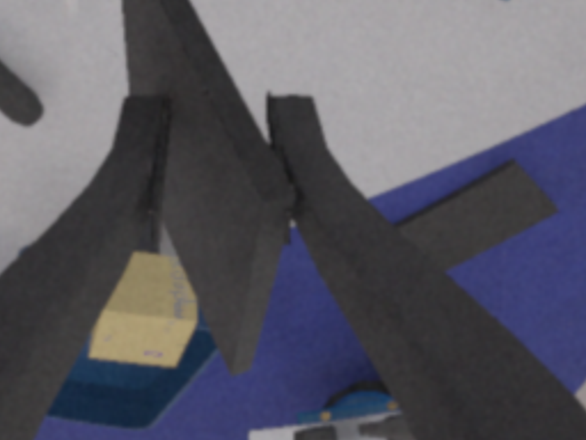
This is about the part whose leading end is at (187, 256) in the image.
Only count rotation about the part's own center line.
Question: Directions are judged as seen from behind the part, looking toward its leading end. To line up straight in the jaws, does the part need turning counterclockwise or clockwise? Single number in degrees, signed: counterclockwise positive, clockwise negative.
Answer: -22
